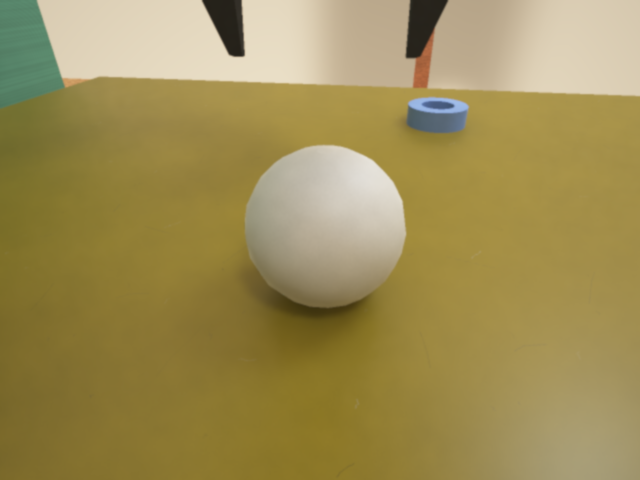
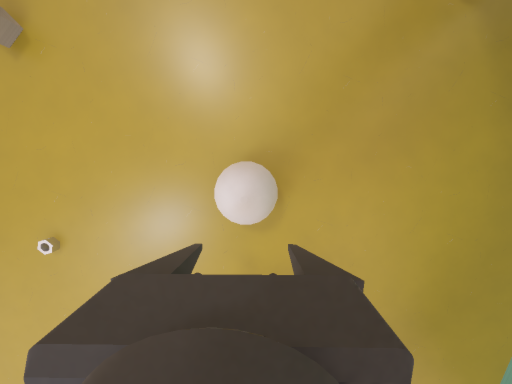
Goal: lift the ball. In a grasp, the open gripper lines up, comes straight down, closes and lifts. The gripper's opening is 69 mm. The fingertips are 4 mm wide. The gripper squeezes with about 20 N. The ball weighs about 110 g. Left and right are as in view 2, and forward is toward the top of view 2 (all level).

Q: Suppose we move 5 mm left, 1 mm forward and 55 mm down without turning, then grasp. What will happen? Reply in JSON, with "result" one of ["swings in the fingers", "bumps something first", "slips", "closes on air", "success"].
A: {"result": "slips"}

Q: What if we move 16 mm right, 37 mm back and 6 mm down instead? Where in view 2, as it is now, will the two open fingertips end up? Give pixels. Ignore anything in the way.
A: [224, 282] and [303, 283]

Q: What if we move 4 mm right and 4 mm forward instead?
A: [207, 241] and [293, 241]

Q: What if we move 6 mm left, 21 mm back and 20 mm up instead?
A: [187, 285] and [282, 286]

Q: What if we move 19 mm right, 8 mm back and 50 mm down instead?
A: [234, 231] and [298, 231]

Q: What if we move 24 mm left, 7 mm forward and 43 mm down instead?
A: [191, 220] and [257, 220]

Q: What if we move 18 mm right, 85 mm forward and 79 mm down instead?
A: [234, 145] and [294, 145]

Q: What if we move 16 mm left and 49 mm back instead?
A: [187, 299] and [267, 300]

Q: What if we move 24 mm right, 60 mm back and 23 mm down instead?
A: [236, 292] and [306, 293]
